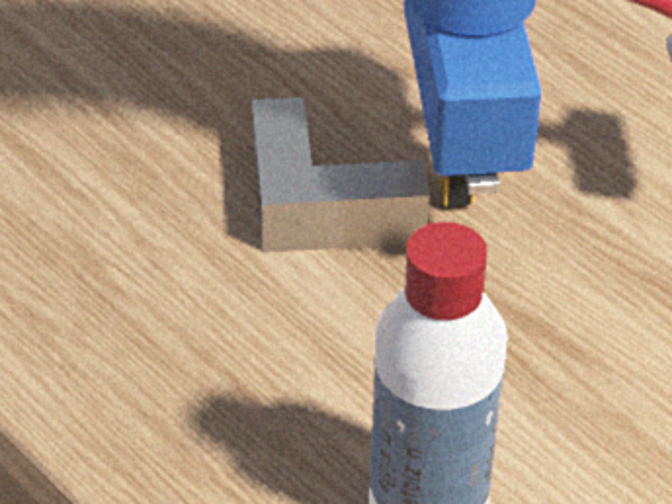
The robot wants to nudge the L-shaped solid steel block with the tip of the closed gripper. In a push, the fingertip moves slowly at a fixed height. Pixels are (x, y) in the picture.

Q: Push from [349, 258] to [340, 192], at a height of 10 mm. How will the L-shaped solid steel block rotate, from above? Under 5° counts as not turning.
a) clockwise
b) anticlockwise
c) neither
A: b
